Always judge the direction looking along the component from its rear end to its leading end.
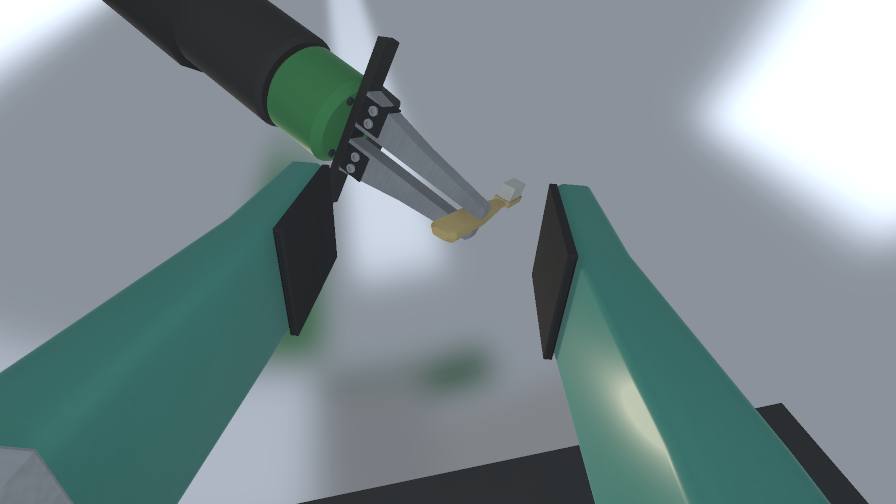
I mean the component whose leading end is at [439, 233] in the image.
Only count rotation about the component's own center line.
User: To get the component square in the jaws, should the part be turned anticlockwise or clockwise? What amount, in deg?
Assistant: Anticlockwise, 8°
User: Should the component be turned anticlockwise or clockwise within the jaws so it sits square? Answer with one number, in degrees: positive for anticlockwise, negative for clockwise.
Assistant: 8
